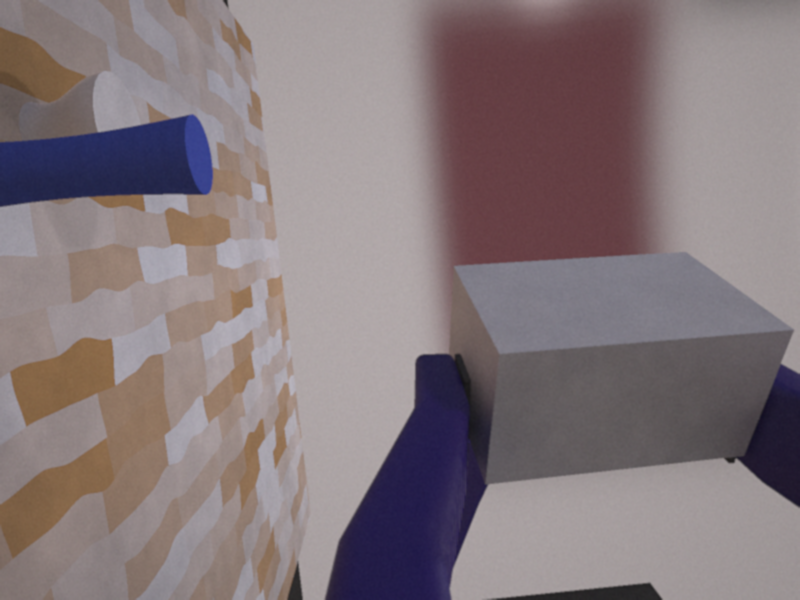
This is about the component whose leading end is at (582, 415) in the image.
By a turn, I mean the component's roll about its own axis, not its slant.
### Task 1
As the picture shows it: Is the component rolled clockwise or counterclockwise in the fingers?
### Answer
counterclockwise

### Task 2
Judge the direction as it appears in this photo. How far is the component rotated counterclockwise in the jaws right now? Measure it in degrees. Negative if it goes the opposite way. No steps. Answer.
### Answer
5.2
